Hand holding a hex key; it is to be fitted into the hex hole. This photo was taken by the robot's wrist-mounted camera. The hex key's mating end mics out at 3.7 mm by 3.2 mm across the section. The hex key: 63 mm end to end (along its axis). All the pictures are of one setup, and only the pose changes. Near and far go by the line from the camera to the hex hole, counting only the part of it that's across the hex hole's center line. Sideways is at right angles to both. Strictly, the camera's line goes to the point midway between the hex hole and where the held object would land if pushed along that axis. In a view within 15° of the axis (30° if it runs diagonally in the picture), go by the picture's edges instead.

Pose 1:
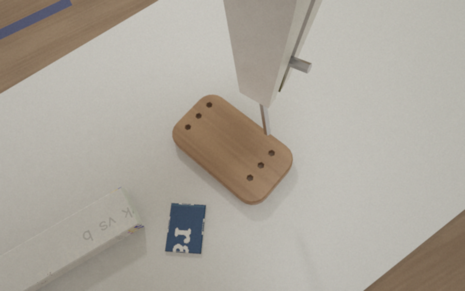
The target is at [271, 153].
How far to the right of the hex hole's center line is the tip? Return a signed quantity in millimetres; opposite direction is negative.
-2.8

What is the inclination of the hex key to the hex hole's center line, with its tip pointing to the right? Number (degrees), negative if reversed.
5

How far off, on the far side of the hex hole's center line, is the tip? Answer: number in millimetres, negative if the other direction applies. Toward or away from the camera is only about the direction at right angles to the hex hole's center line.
2.0

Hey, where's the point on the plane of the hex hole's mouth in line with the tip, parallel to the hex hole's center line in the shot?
[266, 149]

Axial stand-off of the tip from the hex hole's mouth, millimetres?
24.7 mm

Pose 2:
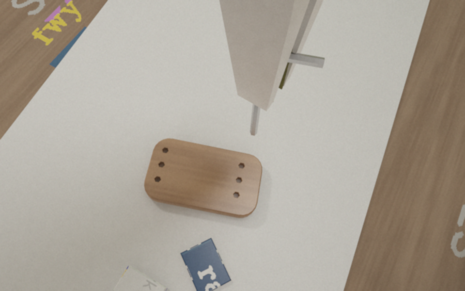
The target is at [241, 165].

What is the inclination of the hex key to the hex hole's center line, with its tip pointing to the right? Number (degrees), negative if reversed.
6

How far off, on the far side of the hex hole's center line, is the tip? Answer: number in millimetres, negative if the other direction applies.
2.4

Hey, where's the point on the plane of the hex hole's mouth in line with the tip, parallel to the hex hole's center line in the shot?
[242, 162]

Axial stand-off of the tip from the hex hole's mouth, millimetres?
46.3 mm

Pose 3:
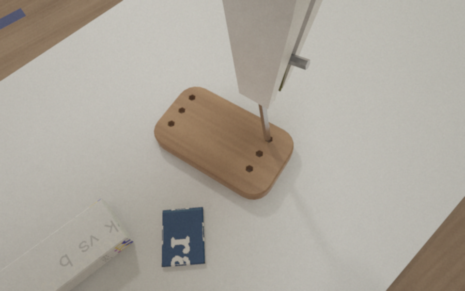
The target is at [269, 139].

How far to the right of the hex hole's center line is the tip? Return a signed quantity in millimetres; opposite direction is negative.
-0.9

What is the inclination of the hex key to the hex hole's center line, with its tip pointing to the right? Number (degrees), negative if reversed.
7

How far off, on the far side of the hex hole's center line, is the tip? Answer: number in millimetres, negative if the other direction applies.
-0.5

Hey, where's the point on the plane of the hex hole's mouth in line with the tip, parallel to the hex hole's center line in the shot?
[267, 139]

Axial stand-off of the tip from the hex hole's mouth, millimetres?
2.1 mm

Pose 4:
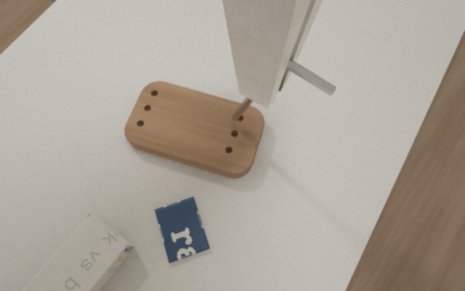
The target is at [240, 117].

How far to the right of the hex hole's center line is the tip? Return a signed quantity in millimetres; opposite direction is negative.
-2.8

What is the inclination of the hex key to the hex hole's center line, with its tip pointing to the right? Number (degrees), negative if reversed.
-15

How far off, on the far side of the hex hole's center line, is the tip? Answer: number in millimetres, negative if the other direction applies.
-2.5

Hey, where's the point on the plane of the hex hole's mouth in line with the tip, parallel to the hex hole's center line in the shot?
[234, 122]

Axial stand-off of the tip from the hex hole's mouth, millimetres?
5.0 mm

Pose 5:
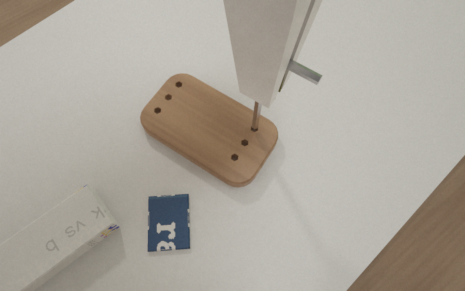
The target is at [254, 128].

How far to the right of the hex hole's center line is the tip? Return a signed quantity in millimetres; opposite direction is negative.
0.0

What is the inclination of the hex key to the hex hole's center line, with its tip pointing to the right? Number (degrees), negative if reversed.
0

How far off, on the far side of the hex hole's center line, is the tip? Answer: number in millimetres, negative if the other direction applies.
0.0

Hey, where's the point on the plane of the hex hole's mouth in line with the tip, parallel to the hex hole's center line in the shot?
[254, 128]

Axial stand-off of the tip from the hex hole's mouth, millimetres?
2.9 mm
